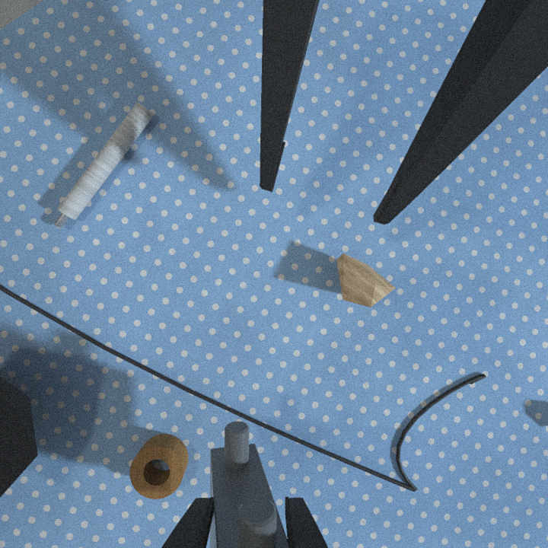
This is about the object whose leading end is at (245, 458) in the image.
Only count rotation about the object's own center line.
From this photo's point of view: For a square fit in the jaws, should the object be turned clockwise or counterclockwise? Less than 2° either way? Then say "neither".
Clockwise

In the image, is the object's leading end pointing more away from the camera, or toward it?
Toward
